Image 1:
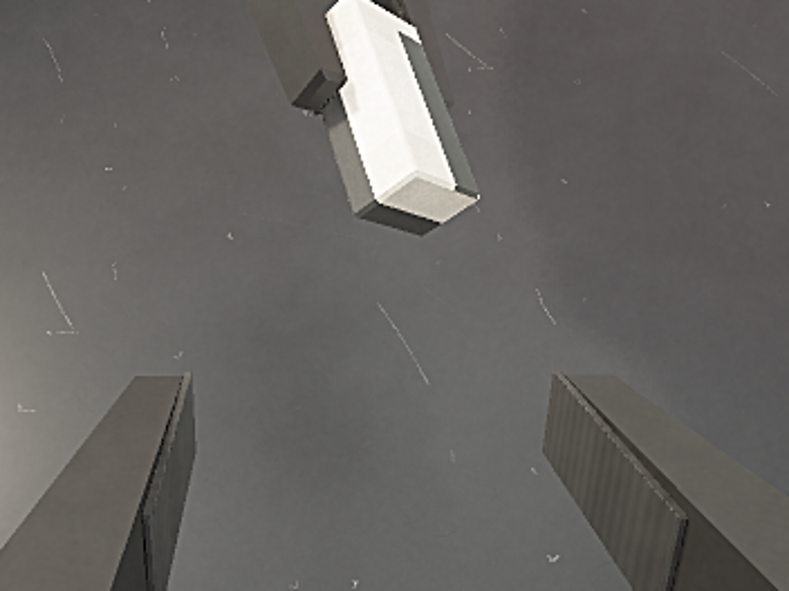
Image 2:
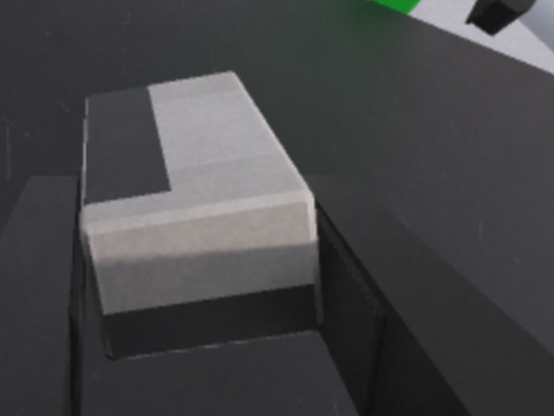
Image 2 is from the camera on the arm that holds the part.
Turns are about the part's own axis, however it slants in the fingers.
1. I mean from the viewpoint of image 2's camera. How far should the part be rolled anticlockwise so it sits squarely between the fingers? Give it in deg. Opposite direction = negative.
-9.9

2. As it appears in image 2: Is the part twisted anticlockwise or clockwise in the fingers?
anticlockwise

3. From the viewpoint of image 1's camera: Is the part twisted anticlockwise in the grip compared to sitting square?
no

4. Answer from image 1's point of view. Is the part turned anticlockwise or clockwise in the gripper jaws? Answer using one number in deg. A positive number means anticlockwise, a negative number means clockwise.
-9.9

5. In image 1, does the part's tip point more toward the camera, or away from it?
toward
